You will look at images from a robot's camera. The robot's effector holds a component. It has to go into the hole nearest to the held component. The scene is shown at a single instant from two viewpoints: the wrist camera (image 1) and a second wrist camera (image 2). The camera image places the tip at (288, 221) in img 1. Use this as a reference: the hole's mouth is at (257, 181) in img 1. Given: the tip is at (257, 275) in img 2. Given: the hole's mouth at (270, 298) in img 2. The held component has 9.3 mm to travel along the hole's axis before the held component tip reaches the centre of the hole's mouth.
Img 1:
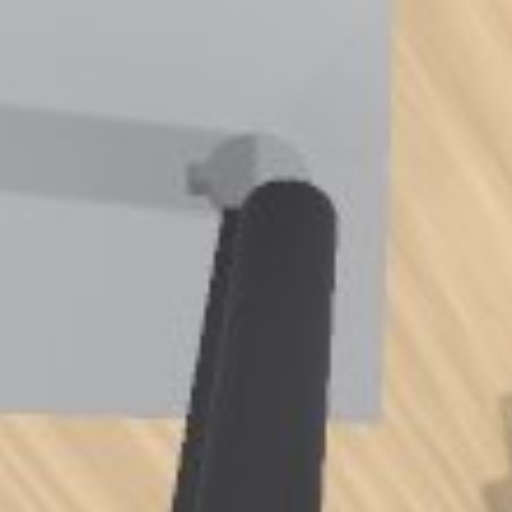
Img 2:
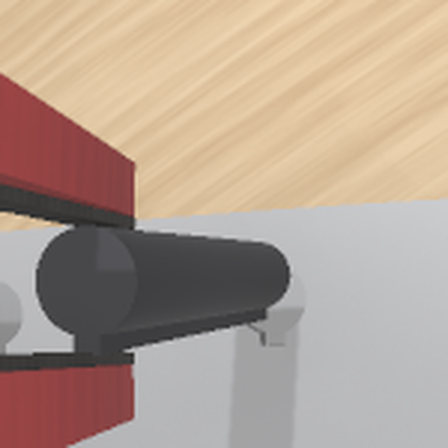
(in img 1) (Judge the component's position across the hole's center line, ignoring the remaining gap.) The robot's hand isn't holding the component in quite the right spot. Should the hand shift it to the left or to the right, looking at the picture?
It should shift it to the left.
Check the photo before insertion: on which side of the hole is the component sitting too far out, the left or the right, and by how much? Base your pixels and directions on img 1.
The right, 4.3 mm
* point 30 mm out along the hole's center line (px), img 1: (237, 319)
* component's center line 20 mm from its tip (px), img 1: (278, 317)
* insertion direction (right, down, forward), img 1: [0.05, -0.55, 0.84]
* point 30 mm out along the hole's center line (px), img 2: (225, 304)
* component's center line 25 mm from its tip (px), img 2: (216, 276)
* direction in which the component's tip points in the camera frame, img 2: [0.18, -0.07, 0.98]
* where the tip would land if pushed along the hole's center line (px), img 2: (270, 275)
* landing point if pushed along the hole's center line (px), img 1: (292, 182)
